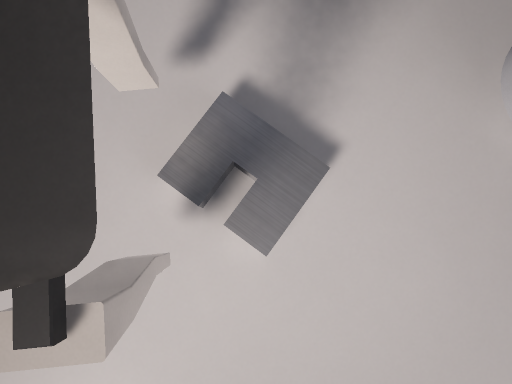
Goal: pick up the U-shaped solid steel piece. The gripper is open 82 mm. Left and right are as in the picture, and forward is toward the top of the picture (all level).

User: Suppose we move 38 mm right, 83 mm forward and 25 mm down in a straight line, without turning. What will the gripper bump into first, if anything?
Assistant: The U-shaped solid steel piece
